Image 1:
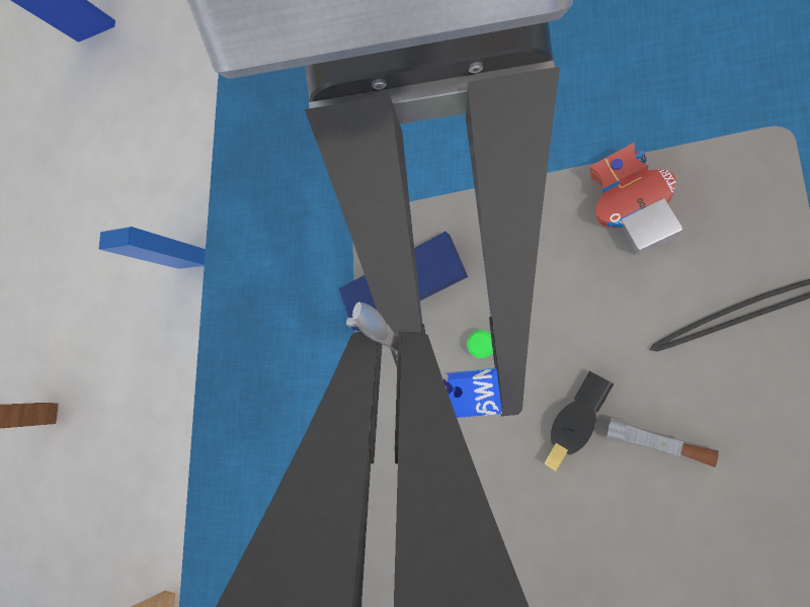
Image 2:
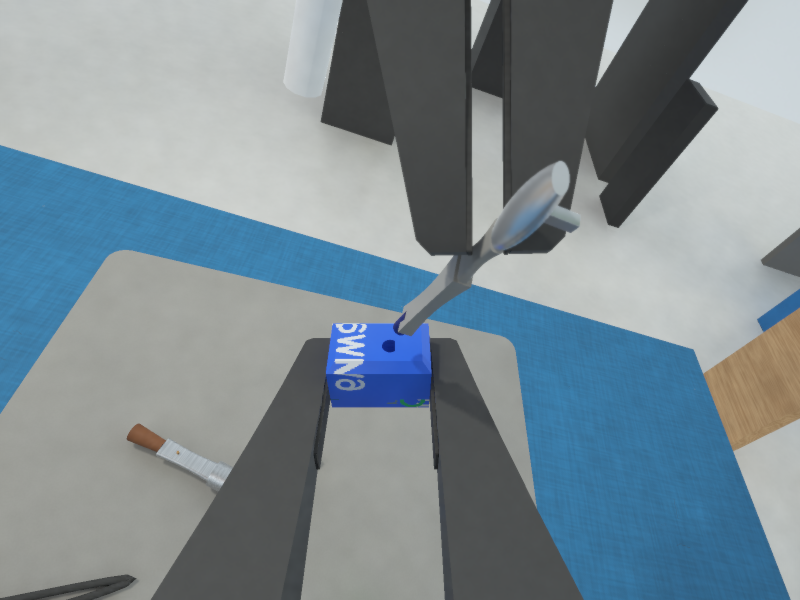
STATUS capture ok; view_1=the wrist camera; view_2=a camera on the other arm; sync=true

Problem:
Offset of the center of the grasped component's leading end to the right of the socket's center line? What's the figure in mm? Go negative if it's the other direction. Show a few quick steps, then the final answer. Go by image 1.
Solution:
Leading end at (448, 389), socket at (456, 392)
Gap along the axis ≈ 8.8 mm
Pushed straight in, it lands at (449, 387)
Its miss has a component of 7.5 px to the left
Scale that way ≈ 2.75 px/mm
Offset = 7.5 / 2.75 = 2.7 mm
Answer: -2.7

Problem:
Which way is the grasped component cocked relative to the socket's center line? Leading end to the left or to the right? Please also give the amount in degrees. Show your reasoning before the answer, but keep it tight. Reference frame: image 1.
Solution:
Leading end at (448, 389)
50 mm back along its center line: (379, 329)
If it were straight, that would be at (441, 403)
The difference has a component of 64.6 px to the left
At about 3.89 px/mm, that's 64.6 / 3.89 = 16.6 mm
Its back end leans asin(16.6 / 50) = 19° that way, so its leading end points to the right
Answer: 19° right

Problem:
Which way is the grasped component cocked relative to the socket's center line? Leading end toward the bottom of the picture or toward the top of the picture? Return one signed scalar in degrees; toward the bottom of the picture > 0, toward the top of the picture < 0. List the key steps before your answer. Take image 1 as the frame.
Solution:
Leading end at (448, 389)
50 mm back along its center line: (379, 329)
If it were straight, that would be at (441, 403)
The difference has a component of 72.8 px toward the top of the picture
At about 3.94 px/mm, that's 72.8 / 3.94 = 18.5 mm
Its back end leans asin(18.5 / 50) = 22° that way, so its leading end points toward the bottom of the picture
Answer: 22

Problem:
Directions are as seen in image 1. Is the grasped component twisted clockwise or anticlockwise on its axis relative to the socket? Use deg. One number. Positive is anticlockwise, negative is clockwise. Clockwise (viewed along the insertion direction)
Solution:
-9

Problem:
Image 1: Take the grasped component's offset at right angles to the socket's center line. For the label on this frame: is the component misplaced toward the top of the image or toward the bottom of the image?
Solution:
Top

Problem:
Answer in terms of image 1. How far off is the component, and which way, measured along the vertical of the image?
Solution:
1.6 mm toward the top
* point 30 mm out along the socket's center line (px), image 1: (455, 399)
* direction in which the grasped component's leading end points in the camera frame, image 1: [0.44, 0.46, 0.77]
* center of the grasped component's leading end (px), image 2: (400, 328)
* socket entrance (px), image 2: (390, 345)
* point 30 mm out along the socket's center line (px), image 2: (387, 251)
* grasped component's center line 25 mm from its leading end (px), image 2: (440, 290)
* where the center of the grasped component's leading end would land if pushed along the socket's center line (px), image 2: (400, 352)

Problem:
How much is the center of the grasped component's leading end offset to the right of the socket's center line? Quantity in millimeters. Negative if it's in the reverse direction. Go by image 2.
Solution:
2.5
